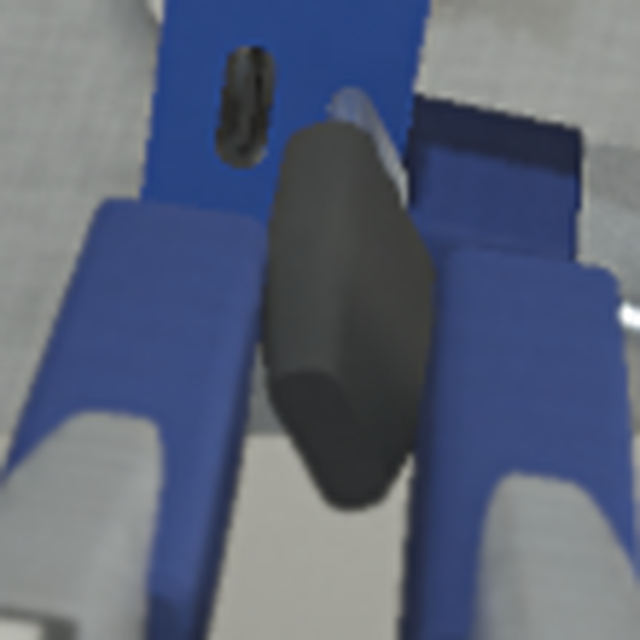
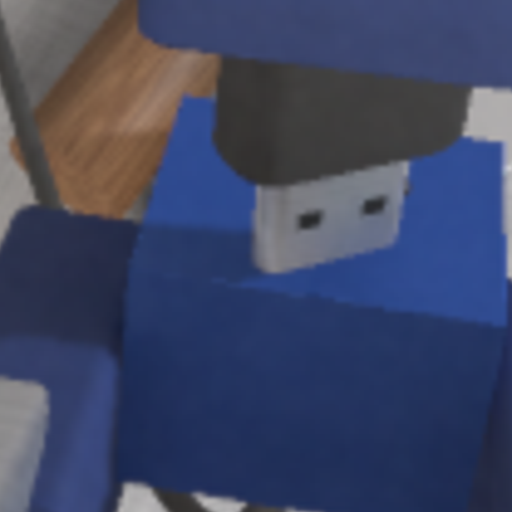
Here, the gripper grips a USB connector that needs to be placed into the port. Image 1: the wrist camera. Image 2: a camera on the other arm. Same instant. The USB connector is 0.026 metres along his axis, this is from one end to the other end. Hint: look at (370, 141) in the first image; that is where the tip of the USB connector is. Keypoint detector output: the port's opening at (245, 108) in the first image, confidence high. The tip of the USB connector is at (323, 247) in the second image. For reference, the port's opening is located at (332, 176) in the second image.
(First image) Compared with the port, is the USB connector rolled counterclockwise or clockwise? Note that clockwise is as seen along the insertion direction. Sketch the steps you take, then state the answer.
Across its tip, its midline runs from (351, 147) to (388, 135)
Matched to the port, that would run from (349, 138) to (390, 145)
So it's rolled about 32° counterclockwise
So: counterclockwise
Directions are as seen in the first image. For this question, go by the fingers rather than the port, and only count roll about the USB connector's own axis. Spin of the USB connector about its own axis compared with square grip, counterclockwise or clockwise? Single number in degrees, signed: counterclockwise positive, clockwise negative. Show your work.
Across its tip, its midline runs from (351, 147) to (388, 135)
Square in the fingers, that would run from (349, 138) to (390, 144)
So it's rolled about 30° counterclockwise
So: 30
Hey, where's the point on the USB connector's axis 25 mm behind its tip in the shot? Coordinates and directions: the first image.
(331, 430)
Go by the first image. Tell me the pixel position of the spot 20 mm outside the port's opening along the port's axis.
(192, 317)
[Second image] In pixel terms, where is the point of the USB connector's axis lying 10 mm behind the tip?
(346, 91)
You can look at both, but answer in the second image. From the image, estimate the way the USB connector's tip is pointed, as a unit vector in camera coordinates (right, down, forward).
[-0.09, 0.87, 0.48]
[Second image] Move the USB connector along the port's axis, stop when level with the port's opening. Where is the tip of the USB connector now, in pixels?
(320, 268)
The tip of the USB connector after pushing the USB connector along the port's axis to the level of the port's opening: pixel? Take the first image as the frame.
(371, 128)
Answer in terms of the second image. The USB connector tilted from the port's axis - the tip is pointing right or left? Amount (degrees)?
0°
